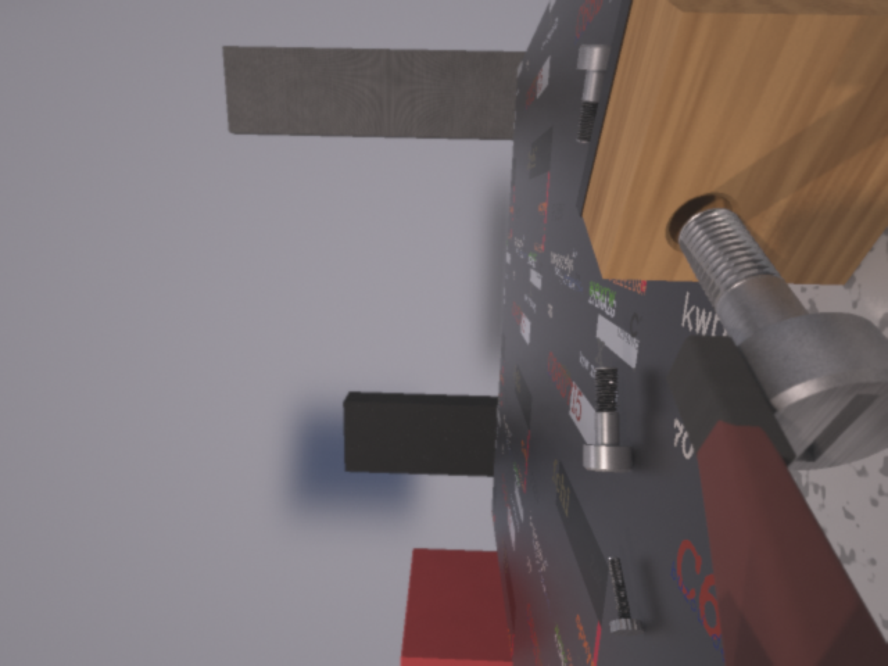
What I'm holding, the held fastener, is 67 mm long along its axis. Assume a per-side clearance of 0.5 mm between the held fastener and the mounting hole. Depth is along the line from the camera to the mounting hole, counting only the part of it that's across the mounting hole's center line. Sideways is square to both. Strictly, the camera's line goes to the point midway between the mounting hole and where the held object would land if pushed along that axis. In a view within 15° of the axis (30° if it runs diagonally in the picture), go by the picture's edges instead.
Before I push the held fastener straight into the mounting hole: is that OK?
Yes. It's lined up and straight, so slide it straight in.
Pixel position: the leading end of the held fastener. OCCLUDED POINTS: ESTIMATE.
(707, 231)
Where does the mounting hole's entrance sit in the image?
(702, 224)
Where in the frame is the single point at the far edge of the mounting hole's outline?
(714, 243)
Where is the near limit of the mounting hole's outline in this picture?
(689, 204)
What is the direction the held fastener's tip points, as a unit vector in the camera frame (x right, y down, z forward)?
[0.04, -0.70, 0.71]
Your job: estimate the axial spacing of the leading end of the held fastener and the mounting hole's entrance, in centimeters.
0.40 cm
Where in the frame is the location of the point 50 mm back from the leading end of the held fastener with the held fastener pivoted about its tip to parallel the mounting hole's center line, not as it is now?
(790, 362)
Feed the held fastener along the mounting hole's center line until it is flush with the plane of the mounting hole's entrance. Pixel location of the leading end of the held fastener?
(702, 224)
